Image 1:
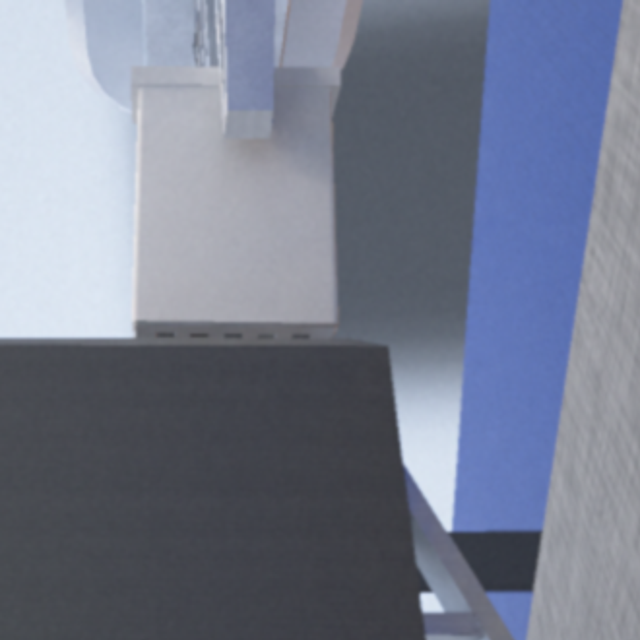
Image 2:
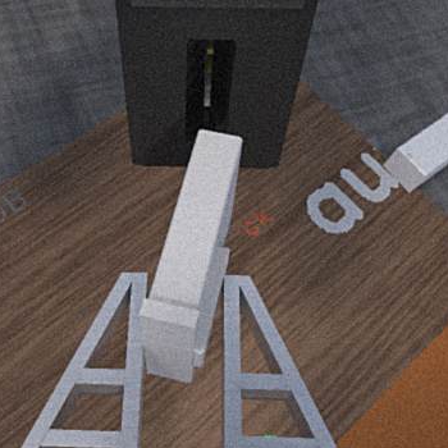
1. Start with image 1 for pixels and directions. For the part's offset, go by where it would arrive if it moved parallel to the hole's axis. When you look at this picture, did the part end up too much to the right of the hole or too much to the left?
right

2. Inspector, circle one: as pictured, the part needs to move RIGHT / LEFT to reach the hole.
Left

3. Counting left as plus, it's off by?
-6.7 mm

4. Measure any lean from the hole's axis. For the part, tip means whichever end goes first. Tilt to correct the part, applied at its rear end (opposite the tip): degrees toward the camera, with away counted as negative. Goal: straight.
-12°

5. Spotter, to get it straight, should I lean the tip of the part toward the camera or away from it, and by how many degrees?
Toward the camera, 12°

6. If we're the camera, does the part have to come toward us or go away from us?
toward us
